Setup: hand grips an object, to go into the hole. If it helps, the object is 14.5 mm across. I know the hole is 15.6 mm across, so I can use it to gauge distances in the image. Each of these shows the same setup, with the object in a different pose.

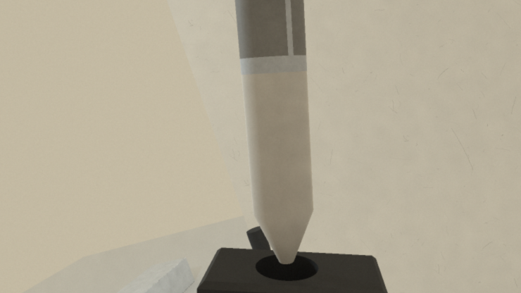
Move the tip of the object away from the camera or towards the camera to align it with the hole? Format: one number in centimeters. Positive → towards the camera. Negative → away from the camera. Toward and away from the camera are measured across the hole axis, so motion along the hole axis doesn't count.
0.0
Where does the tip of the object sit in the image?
[286, 261]

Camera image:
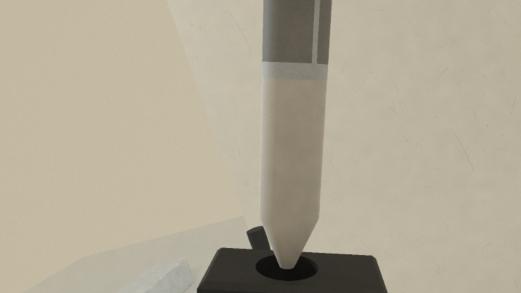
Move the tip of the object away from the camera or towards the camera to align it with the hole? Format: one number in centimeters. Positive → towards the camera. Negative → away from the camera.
0.0
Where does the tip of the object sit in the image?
[286, 266]

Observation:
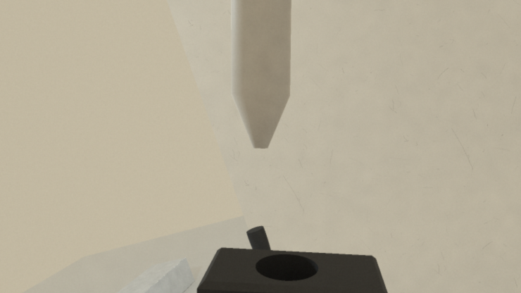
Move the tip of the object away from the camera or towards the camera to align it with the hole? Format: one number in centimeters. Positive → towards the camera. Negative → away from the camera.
0.9
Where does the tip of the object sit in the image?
[260, 148]

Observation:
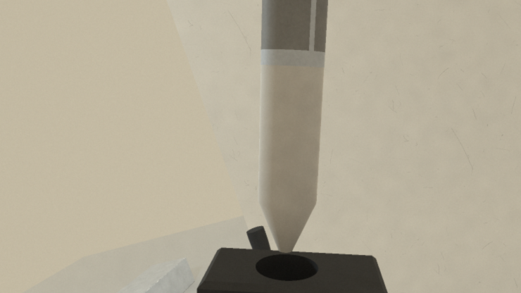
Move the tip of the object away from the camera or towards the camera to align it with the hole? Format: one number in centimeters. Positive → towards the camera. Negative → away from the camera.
0.4
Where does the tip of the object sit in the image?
[285, 249]

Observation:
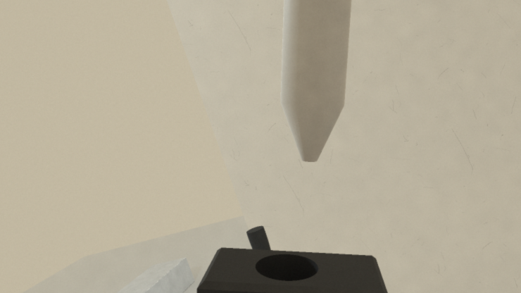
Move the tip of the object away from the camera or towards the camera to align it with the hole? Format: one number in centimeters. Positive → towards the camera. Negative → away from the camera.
0.1
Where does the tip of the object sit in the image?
[309, 160]

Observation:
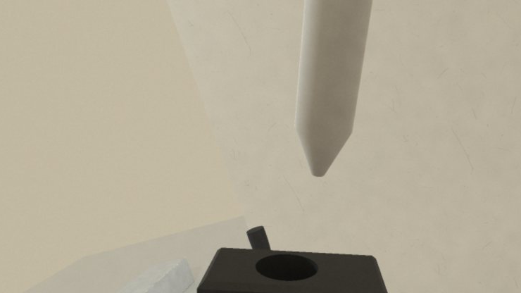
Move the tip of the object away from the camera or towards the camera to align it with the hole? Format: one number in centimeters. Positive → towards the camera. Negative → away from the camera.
1.3
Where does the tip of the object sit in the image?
[318, 173]

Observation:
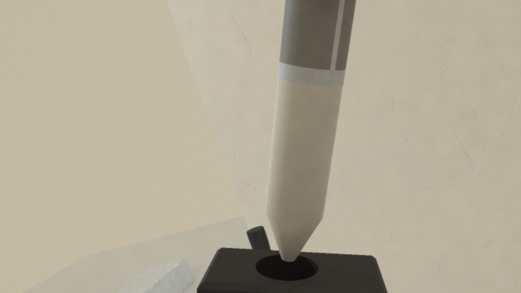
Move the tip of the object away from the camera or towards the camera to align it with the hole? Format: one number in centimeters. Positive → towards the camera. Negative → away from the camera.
0.4
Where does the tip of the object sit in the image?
[288, 258]
